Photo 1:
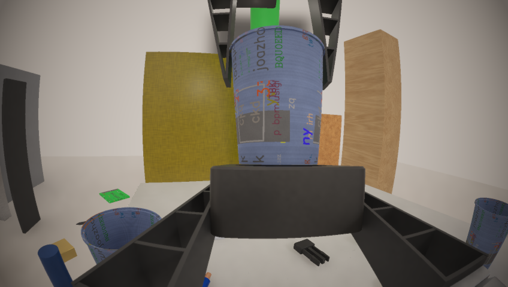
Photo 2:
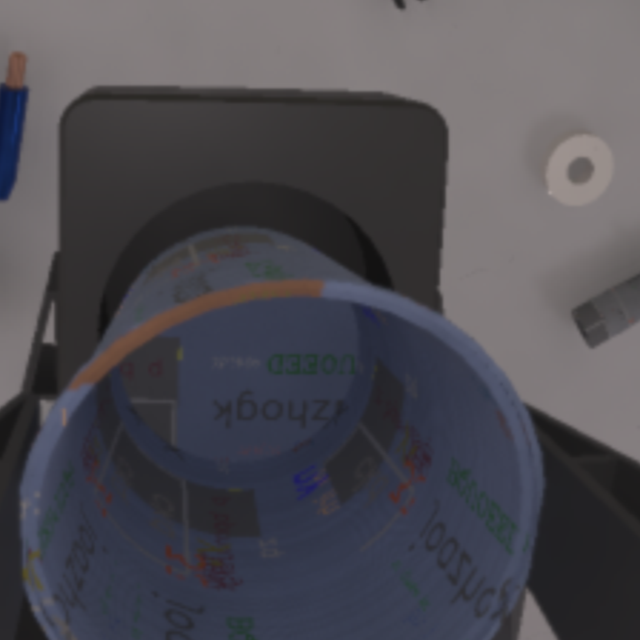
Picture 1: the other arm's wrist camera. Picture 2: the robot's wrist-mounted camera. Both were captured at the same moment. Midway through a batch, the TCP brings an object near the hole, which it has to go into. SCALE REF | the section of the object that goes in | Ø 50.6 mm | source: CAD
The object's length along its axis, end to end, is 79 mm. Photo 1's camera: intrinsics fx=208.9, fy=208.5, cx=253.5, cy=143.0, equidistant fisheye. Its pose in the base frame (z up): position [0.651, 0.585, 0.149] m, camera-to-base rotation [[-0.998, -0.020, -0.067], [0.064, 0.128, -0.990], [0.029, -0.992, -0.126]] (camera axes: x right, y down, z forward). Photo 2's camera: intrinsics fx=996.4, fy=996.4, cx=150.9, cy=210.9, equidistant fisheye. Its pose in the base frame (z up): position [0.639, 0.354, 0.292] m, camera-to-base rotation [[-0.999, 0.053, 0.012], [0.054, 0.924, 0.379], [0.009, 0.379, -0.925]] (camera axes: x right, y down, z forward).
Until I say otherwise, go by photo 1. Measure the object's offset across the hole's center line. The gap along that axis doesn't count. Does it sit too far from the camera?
No.
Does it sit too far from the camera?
No.
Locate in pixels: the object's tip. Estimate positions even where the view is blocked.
(278, 164)
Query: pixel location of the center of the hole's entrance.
(280, 165)
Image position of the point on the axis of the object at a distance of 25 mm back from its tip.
(278, 126)
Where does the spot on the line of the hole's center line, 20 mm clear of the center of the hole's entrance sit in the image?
(281, 135)
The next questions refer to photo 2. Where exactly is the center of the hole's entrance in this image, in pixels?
(250, 332)
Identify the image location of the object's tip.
(239, 350)
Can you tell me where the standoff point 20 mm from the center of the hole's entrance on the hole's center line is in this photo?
(260, 364)
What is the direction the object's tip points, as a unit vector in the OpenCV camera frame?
[0.00, -0.18, 0.98]
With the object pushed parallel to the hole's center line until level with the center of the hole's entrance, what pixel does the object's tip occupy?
(238, 348)
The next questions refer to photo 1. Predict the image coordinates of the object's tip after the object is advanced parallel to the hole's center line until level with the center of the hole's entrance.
(278, 165)
